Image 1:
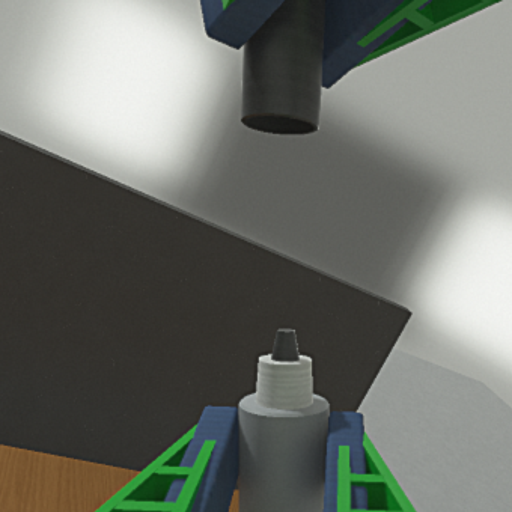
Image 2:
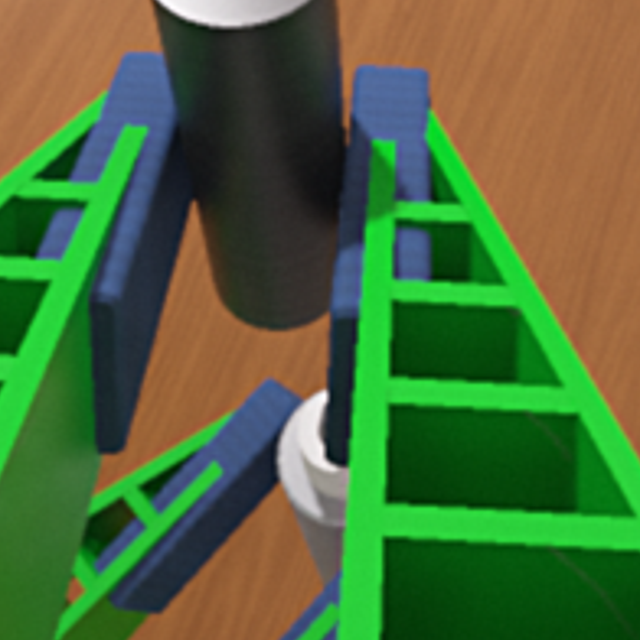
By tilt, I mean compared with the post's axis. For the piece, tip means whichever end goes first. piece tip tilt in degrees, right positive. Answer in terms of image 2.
-4
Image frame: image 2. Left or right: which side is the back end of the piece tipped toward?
Right
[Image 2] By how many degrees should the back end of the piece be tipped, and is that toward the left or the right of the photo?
4°, toward the left.
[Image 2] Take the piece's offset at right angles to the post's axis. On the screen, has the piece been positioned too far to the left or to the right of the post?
It has been positioned too far to the left.
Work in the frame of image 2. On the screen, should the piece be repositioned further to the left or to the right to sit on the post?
It should be repositioned further to the right.
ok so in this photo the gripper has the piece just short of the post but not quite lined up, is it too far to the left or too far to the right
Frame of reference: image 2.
too far to the left
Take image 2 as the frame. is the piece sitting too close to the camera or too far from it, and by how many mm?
too far from the camera, 1.6 mm
